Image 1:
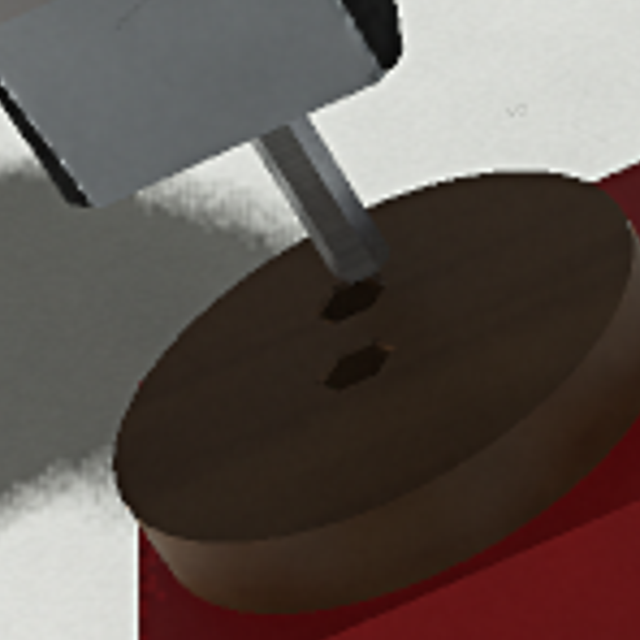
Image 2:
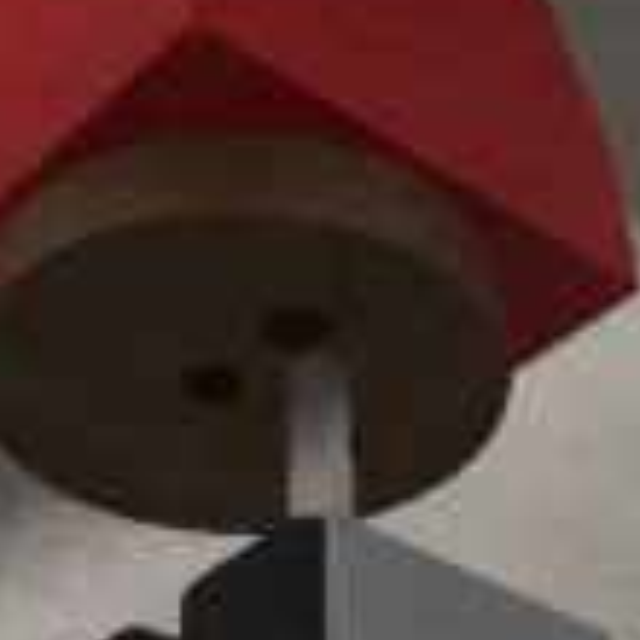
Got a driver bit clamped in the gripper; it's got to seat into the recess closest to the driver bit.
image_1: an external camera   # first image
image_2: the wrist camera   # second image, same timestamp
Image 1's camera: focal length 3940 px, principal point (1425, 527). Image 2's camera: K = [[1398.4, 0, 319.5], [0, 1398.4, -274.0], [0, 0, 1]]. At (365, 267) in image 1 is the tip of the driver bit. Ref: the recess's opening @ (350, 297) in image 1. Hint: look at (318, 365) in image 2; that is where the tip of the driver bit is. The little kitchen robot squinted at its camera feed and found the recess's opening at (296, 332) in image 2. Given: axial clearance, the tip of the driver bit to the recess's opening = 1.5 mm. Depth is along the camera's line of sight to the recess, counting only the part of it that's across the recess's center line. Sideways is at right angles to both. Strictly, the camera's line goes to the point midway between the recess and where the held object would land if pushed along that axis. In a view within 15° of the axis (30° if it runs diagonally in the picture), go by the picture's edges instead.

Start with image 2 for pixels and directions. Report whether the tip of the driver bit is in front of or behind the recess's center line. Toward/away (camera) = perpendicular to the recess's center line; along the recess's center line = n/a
behind
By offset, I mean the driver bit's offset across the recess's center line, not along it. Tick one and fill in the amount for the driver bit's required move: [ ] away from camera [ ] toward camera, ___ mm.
Toward camera, 1 mm
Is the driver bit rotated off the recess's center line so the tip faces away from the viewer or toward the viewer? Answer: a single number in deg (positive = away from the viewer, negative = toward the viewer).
0
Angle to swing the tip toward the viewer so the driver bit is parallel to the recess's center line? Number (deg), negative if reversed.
0
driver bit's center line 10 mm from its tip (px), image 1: (288, 143)
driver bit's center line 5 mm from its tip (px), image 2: (318, 443)
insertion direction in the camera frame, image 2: [0.00, -0.54, 0.84]
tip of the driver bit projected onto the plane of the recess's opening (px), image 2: (319, 343)
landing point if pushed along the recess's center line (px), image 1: (376, 285)
